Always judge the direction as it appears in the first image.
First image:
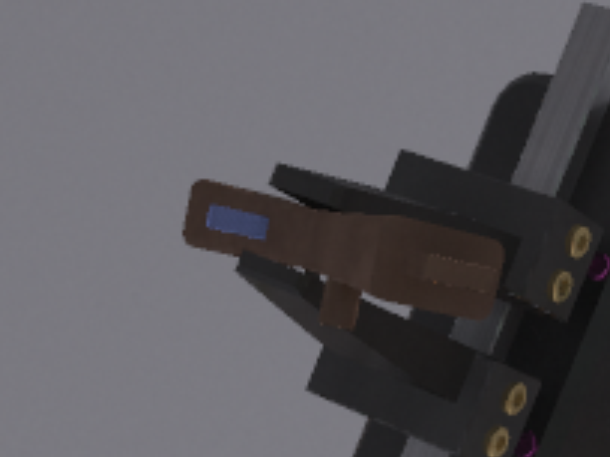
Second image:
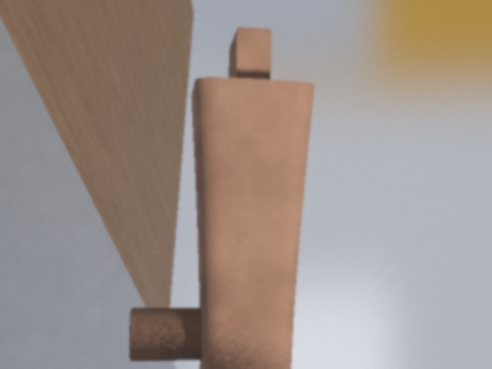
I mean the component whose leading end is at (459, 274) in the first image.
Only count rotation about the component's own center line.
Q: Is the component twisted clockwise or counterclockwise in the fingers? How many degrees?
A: Counterclockwise, 10 deg
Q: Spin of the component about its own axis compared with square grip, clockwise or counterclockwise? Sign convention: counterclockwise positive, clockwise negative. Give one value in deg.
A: 10
